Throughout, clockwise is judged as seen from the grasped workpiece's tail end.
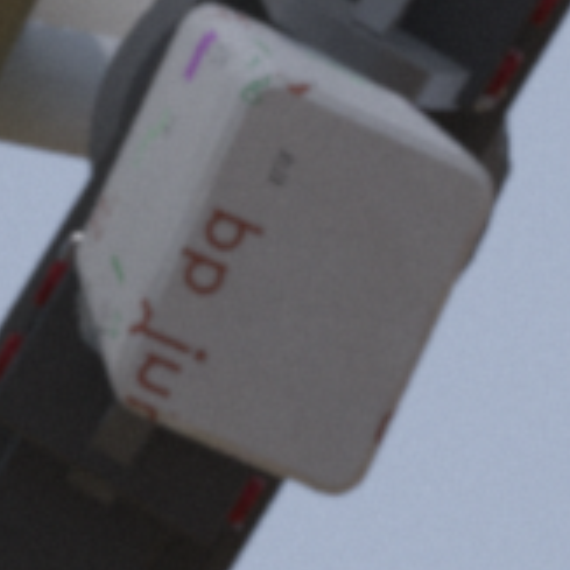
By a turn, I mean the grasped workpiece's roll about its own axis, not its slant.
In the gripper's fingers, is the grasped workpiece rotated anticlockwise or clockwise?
Clockwise
